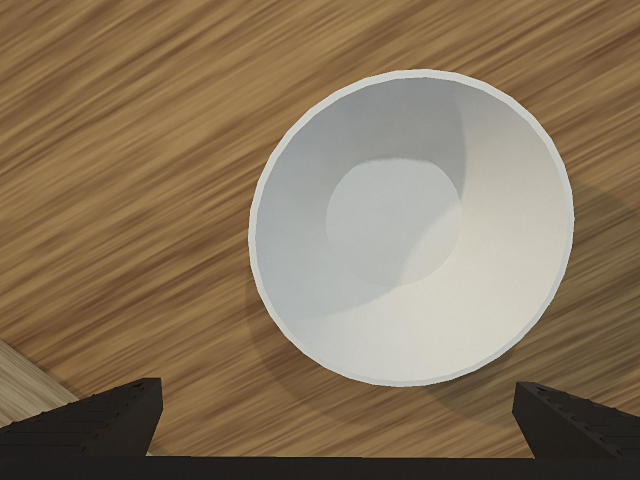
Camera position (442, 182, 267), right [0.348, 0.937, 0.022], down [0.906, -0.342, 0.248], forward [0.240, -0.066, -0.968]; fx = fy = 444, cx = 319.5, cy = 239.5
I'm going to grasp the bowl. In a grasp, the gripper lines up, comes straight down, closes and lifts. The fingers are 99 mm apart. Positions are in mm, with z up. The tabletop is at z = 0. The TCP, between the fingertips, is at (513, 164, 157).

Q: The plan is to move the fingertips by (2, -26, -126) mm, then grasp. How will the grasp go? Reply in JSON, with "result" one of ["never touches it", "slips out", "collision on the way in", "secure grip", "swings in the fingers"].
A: {"result": "swings in the fingers"}

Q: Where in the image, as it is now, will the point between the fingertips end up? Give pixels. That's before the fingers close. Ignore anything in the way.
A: (283, 281)

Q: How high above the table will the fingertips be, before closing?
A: 32 mm
